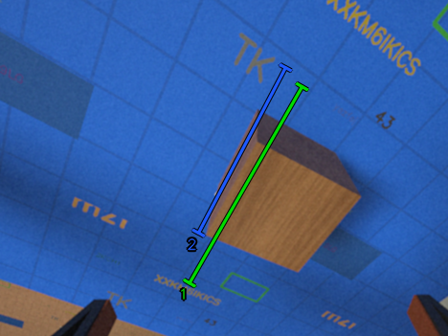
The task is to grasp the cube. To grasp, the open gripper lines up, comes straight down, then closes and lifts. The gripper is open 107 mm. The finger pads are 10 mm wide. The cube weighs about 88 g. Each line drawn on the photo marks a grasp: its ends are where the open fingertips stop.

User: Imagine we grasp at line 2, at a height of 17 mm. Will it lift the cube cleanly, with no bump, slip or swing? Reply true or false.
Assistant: true
